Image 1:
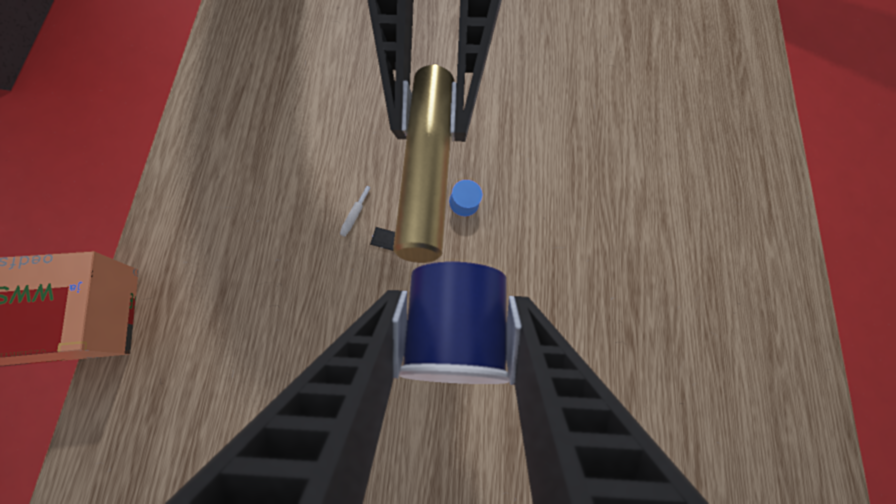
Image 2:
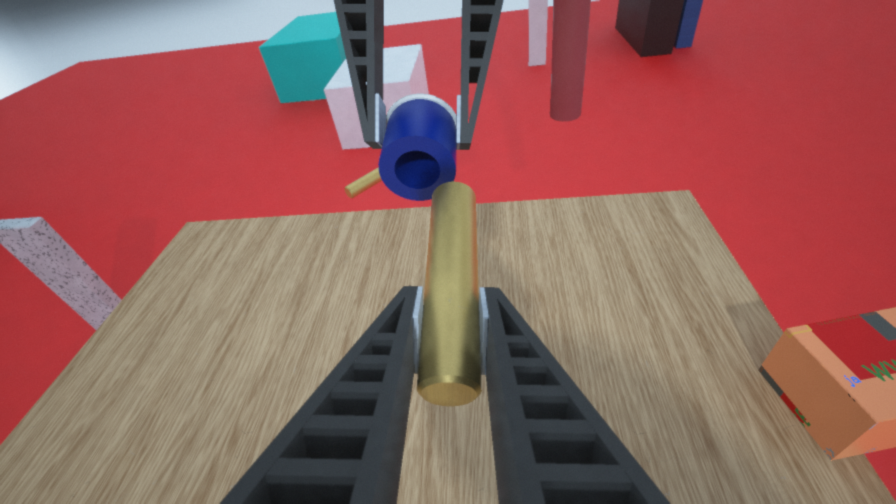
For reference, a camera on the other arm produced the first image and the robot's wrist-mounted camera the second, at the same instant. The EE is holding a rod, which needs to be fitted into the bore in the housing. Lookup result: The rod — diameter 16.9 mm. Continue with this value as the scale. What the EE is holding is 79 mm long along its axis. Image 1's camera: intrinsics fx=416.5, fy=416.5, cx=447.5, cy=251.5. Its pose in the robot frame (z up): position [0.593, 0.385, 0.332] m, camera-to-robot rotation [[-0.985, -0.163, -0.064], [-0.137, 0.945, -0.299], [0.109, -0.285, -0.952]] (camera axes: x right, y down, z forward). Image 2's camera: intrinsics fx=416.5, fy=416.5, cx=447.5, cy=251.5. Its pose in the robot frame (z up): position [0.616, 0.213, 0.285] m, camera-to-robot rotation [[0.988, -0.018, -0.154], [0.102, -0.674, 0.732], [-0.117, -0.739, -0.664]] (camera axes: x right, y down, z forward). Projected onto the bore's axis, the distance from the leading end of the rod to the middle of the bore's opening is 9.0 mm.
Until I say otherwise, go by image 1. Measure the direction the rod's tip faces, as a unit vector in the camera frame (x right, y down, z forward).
[-0.06, 0.92, -0.38]
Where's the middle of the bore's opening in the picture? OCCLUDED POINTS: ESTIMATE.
[458, 277]
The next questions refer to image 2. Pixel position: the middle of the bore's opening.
[417, 170]
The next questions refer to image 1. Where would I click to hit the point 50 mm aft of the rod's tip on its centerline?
[428, 135]
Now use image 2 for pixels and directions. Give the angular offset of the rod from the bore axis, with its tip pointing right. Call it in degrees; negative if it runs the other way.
0
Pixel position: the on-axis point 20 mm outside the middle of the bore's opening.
[413, 203]
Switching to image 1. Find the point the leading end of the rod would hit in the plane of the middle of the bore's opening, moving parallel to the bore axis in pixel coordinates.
[415, 280]
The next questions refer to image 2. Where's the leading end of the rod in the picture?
[453, 197]
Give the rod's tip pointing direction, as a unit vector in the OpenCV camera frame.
[0.03, -0.73, 0.68]
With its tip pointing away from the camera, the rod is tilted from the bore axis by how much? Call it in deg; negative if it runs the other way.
-1
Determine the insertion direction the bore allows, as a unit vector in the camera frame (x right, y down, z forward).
[0.02, -0.72, 0.69]
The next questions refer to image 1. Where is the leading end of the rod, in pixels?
[417, 255]
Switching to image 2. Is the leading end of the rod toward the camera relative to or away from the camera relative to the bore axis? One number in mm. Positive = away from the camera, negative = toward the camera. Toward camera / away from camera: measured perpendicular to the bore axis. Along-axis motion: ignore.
4.7
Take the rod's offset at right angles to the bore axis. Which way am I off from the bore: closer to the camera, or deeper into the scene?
Deeper into the scene.
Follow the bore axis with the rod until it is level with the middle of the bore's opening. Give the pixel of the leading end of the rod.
[454, 183]
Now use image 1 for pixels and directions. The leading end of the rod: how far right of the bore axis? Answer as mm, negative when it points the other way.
-14.1
